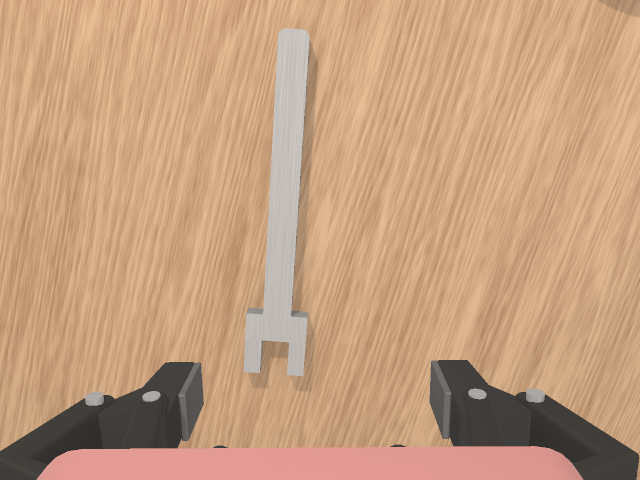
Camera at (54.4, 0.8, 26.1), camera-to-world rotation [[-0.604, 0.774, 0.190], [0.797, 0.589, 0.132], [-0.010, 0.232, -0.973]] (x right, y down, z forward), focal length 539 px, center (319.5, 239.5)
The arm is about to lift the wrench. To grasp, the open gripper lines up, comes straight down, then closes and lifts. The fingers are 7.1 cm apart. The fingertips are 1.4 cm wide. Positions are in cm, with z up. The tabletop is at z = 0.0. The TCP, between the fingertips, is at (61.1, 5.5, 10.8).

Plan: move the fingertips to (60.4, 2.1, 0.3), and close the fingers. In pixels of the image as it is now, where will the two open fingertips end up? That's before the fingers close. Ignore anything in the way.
(200, 231) and (345, 229)

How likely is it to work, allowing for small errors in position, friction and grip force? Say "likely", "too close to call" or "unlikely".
likely

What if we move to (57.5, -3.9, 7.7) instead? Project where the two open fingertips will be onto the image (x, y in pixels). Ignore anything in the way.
(51, 103) and (264, 99)

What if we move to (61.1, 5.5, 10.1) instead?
(207, 372) and (425, 371)

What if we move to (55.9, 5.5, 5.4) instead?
(307, 219) and (490, 217)
